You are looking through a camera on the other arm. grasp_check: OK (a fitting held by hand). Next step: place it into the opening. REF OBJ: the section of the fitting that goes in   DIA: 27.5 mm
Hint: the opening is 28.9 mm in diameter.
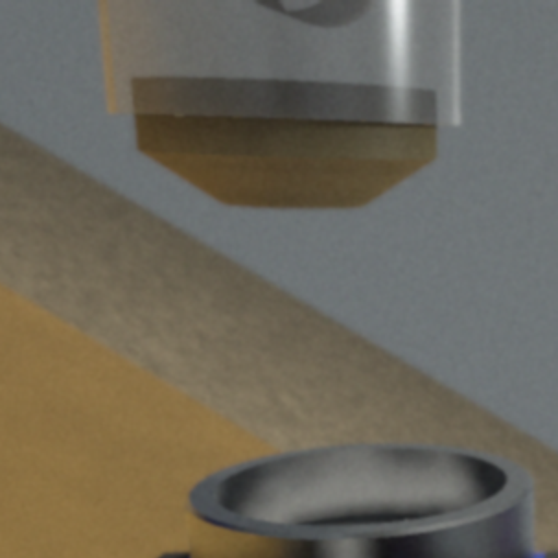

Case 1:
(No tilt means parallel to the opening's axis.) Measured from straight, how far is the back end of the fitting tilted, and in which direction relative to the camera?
2°, toward the camera
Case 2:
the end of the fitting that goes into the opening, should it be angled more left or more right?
right
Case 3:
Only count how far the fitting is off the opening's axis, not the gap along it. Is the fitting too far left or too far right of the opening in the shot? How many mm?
Left, 5.0 mm
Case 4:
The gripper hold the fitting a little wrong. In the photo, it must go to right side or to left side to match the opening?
Right side
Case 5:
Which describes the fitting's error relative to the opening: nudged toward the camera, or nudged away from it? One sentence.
It's nudged away from the camera.
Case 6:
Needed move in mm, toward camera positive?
3.7 mm
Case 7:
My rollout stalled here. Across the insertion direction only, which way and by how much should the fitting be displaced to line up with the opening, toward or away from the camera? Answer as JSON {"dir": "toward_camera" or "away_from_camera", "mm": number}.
{"dir": "toward_camera", "mm": 3.7}
